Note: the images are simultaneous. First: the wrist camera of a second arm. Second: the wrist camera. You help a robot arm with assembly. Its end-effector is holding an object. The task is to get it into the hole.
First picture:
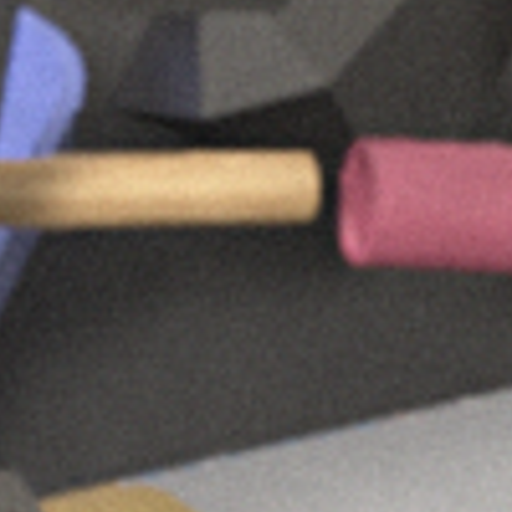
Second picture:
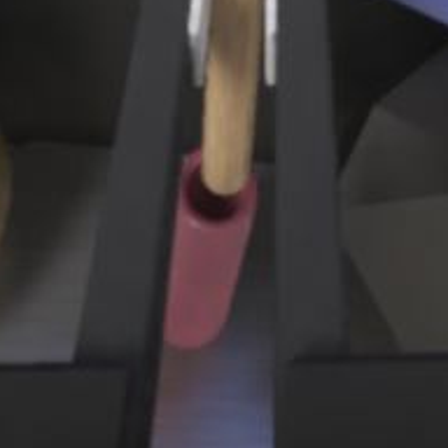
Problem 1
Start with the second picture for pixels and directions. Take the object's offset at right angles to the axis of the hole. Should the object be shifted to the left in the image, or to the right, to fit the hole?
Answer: It should be shifted to the left.
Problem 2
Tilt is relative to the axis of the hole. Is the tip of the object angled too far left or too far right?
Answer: Too far right
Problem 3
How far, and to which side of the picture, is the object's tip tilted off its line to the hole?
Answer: 6° to the right
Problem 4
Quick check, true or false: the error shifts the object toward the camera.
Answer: True
